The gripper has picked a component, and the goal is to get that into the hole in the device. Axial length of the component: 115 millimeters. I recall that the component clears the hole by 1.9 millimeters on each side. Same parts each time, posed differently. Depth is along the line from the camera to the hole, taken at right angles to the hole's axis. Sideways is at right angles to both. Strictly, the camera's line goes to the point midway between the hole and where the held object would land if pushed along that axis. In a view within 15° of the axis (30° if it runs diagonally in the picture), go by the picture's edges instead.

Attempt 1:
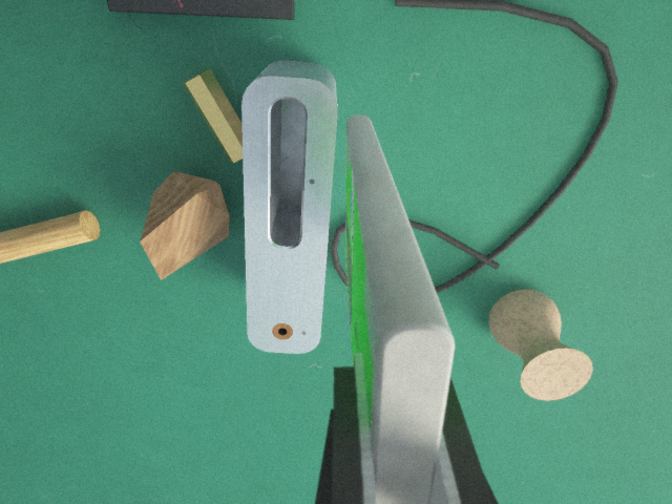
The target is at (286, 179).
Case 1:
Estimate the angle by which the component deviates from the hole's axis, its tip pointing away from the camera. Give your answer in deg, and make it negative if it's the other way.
1

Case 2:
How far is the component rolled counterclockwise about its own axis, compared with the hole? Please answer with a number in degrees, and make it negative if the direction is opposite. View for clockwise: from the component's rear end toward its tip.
4

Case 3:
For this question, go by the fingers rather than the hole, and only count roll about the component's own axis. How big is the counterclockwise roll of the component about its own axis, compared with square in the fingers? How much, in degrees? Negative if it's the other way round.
0

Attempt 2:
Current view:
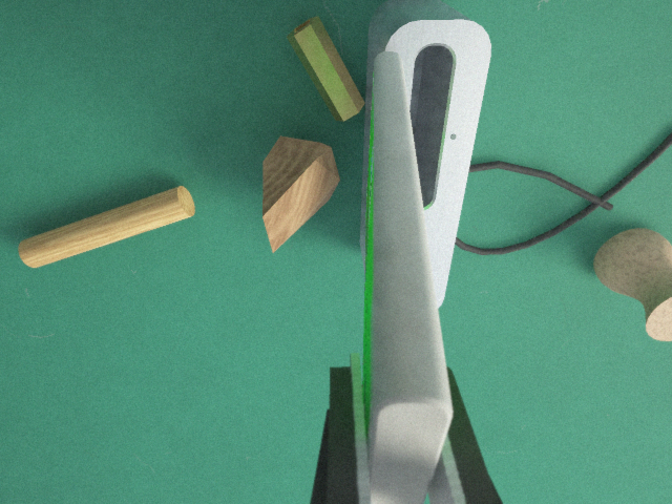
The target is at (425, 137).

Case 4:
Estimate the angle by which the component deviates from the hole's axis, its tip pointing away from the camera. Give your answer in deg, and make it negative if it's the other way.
-1

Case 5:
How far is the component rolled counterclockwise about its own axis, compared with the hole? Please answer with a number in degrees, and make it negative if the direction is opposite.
0

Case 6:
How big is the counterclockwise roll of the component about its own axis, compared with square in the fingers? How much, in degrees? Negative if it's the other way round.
0

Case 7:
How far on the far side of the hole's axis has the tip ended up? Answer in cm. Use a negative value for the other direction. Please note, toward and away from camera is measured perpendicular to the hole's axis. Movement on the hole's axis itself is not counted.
-0.9

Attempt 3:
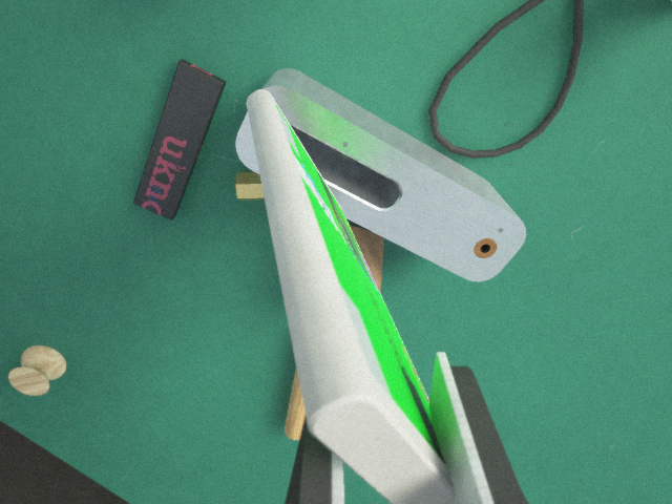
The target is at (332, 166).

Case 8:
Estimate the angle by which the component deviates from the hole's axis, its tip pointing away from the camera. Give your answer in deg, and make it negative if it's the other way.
-5

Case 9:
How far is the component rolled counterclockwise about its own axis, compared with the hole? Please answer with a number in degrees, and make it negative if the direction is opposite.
-32

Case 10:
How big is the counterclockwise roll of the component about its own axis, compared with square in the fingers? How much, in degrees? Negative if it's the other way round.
28

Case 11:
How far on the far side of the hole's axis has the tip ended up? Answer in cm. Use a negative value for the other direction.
-0.6

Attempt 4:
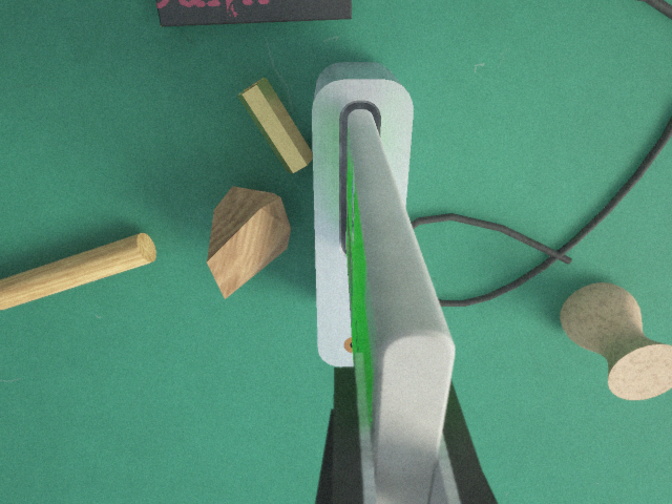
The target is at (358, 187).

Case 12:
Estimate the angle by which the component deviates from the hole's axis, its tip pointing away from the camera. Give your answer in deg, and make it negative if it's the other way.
0

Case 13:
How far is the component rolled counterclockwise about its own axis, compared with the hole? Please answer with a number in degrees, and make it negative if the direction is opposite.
0

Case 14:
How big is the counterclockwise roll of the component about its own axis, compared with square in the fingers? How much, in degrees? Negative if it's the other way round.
0

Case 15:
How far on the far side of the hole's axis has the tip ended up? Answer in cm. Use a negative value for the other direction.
0.0

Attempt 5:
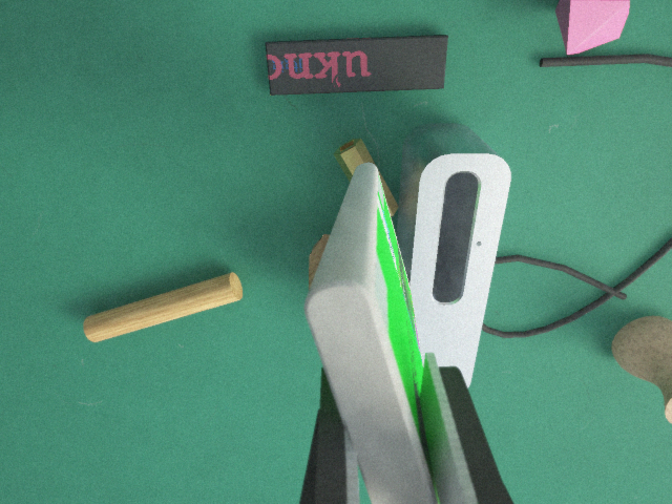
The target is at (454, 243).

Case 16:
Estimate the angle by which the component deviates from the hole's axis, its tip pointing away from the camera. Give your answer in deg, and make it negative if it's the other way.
12

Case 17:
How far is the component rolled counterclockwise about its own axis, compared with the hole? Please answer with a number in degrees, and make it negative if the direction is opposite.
17

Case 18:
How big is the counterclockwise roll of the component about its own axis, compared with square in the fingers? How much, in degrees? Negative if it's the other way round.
17

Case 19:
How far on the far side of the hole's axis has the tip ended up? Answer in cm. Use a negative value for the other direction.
-1.9

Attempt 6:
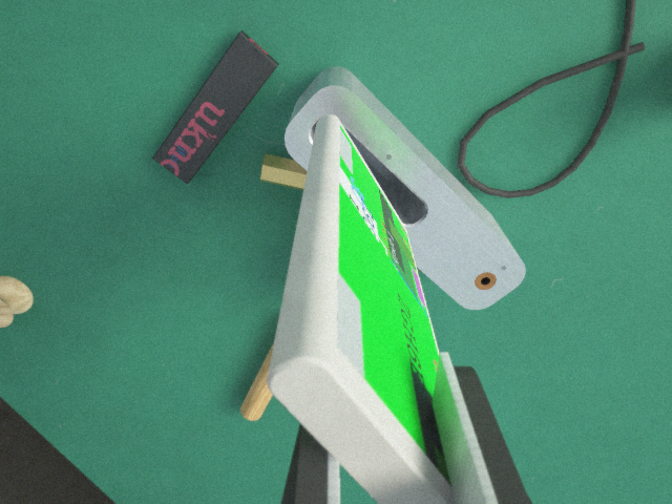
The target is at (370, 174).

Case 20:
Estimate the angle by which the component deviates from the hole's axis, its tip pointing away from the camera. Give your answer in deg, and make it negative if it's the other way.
0

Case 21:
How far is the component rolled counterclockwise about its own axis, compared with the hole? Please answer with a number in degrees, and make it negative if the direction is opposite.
-15

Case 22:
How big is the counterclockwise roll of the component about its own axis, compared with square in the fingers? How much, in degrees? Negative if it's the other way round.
32

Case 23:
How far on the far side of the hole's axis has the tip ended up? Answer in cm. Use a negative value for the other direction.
-0.4

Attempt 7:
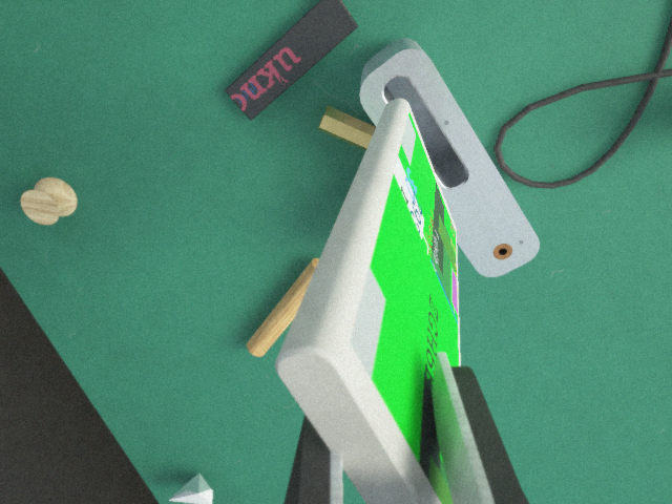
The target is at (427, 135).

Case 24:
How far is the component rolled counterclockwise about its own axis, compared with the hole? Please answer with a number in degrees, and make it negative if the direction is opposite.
-12

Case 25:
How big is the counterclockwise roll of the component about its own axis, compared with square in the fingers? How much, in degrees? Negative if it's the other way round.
26

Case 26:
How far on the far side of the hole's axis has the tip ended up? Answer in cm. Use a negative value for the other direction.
-0.4

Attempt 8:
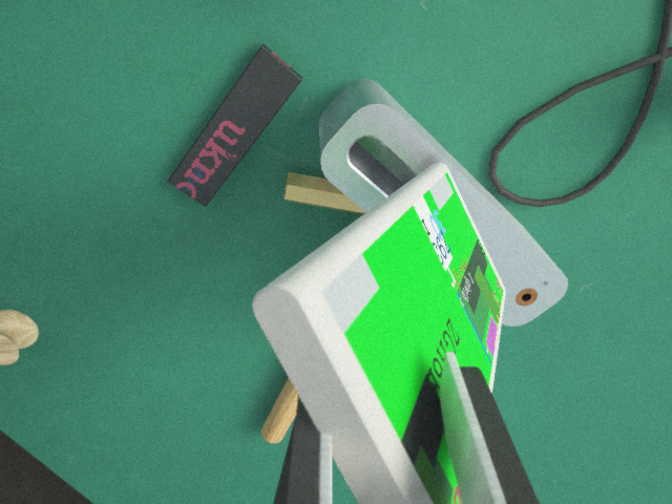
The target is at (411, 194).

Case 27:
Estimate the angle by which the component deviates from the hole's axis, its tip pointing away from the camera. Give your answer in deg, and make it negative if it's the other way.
23

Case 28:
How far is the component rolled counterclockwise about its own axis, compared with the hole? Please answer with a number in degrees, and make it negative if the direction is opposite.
-16

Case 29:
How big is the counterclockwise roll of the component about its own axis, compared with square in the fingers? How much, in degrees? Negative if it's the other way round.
29

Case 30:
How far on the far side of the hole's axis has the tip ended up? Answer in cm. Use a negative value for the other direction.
1.7
